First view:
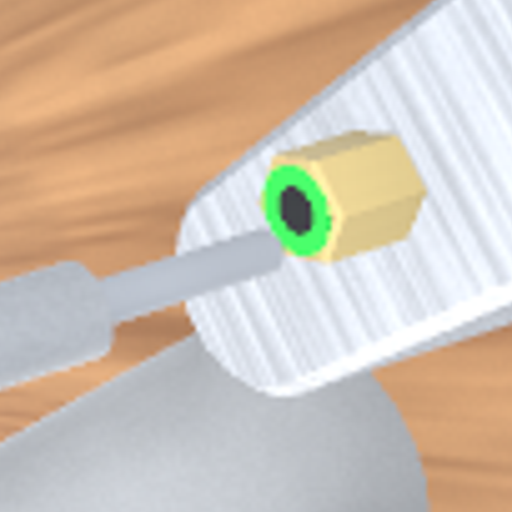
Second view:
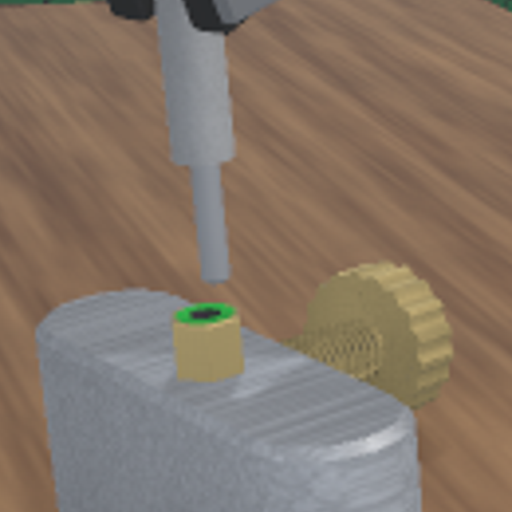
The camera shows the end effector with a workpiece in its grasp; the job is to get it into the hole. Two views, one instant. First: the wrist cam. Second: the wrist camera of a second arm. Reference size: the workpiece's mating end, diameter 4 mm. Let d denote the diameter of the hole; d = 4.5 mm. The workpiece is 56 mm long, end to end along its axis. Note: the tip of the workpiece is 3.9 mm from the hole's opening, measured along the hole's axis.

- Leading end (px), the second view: (216, 281)
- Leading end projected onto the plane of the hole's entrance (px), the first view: (313, 235)
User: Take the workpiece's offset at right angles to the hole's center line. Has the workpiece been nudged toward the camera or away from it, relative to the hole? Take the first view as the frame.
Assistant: Toward it
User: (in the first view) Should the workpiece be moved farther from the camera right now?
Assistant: Yes
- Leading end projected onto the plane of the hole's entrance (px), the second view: (219, 307)
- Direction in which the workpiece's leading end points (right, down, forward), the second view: [0.06, 0.94, 0.34]
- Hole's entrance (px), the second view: (205, 313)
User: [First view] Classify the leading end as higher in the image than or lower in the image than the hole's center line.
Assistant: Lower
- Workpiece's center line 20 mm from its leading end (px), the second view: (202, 143)
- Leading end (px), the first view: (272, 248)
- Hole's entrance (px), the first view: (295, 210)
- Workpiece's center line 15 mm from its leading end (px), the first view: (115, 298)
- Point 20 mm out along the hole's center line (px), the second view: (190, 176)
